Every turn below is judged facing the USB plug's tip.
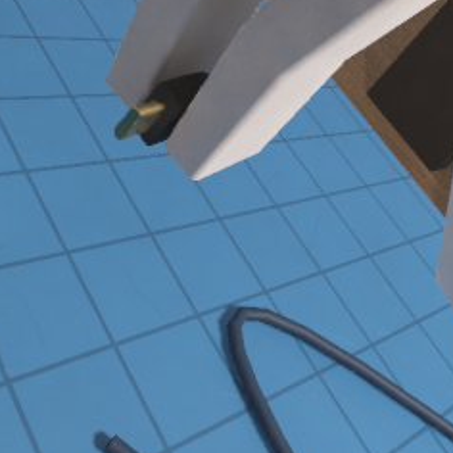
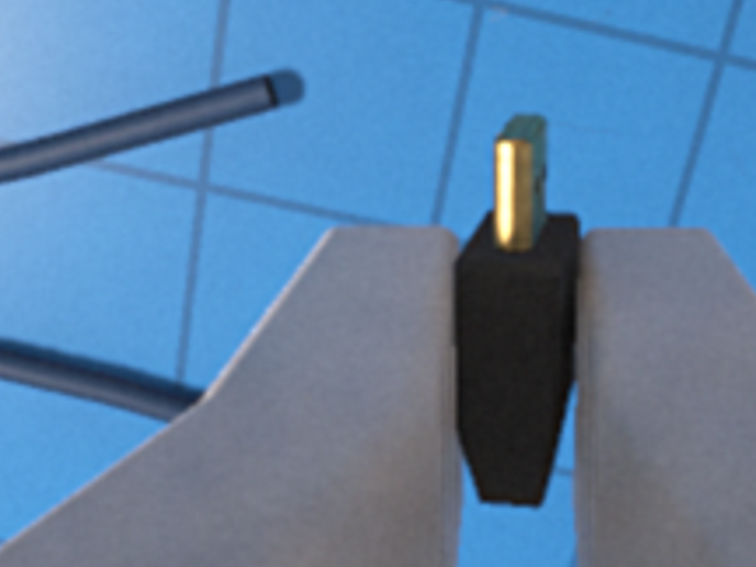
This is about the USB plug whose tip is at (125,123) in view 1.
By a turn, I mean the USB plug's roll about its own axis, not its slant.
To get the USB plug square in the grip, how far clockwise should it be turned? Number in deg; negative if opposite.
-9
